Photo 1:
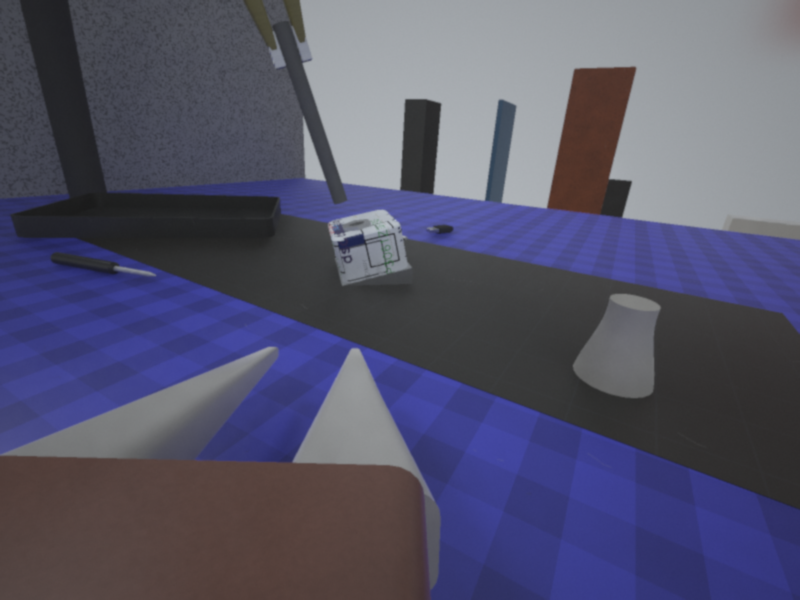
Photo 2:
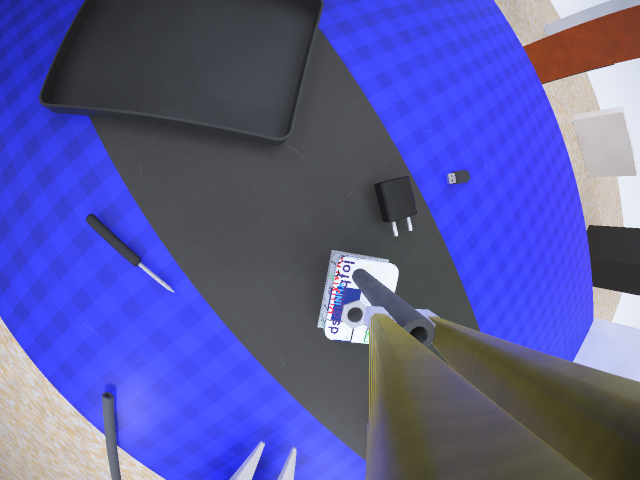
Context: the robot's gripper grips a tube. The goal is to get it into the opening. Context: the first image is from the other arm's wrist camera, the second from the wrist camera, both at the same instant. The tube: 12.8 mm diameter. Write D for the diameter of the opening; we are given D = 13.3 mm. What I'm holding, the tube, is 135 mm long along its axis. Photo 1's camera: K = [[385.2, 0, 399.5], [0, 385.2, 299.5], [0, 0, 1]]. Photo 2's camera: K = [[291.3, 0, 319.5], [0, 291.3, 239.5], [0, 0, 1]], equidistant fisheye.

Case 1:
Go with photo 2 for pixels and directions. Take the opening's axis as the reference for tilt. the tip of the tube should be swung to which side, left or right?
left
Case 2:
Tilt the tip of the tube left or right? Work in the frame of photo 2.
Left
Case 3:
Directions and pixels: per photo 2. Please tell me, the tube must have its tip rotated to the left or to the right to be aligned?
To the left.
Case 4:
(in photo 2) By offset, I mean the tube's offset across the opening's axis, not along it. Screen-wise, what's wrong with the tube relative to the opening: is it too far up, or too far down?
It's too far up on the screen.
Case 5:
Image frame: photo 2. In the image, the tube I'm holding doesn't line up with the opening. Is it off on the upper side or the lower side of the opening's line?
upper
